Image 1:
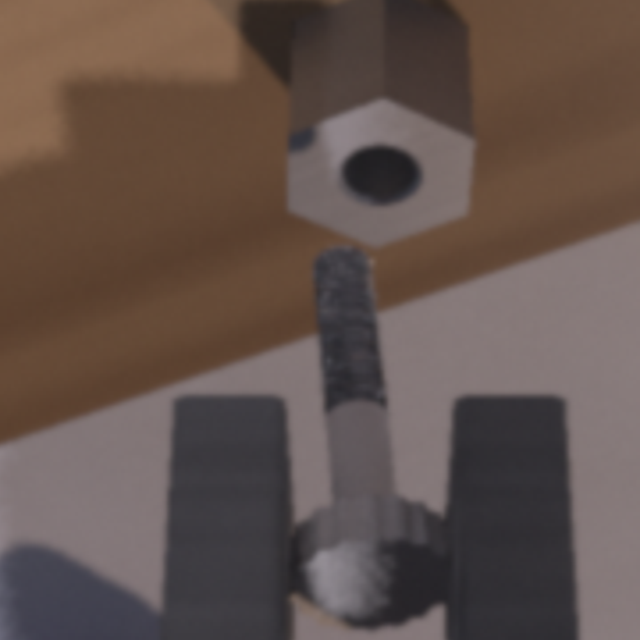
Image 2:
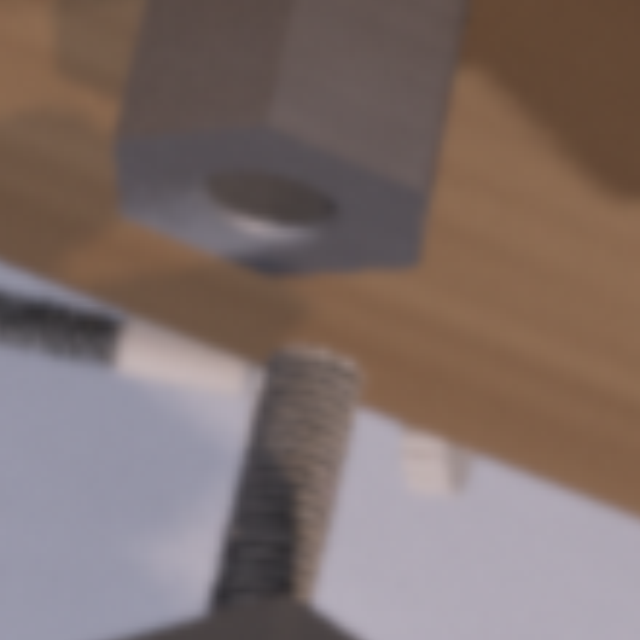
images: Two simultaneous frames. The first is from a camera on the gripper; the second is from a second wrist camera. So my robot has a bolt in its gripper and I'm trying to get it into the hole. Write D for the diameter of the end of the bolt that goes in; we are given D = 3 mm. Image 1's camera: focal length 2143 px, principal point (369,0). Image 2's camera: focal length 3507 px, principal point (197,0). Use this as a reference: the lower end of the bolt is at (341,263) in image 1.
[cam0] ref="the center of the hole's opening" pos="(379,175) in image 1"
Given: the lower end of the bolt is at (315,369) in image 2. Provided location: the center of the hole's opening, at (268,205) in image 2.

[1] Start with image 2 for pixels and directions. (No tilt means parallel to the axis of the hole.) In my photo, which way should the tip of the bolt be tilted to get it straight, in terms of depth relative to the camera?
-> Toward the camera
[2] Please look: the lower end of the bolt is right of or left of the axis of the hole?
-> right
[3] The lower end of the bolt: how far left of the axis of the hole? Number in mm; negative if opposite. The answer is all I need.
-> -2.3
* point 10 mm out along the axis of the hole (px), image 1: (380,328)
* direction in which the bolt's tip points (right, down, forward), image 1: [-0.08, -0.67, 0.74]
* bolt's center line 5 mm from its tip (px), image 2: (279,522)
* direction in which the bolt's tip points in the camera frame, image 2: [0.23, -0.82, 0.53]
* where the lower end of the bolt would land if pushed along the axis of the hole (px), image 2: (343,229)
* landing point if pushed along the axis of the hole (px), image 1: (342,196)
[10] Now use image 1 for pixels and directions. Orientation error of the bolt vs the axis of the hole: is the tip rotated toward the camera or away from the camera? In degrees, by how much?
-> toward, 1°
